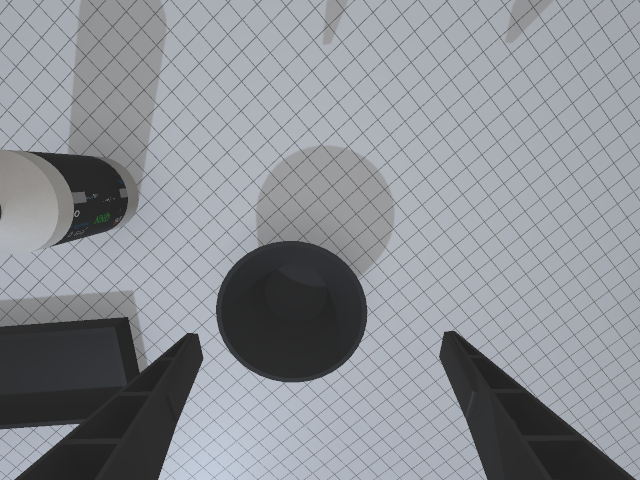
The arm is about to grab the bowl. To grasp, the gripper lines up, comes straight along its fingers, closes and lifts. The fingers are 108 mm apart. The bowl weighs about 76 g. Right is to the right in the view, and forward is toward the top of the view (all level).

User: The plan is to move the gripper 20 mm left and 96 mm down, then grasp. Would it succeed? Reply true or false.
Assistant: true

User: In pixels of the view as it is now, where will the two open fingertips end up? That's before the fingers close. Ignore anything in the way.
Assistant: [219, 279] and [366, 278]

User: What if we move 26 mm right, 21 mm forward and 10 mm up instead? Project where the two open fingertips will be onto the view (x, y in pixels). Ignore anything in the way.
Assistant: [252, 312] and [516, 310]

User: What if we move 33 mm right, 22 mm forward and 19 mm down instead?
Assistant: [278, 286] and [497, 284]

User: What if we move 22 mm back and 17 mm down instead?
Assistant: [215, 367] and [426, 365]

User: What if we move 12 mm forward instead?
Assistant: [199, 320] and [443, 318]

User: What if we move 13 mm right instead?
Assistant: [231, 345] and [470, 344]

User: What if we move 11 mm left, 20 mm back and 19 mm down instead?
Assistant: [195, 362] and [403, 361]

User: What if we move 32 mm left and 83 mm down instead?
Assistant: [197, 284] and [352, 283]

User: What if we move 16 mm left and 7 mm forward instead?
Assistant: [165, 330] and [407, 328]
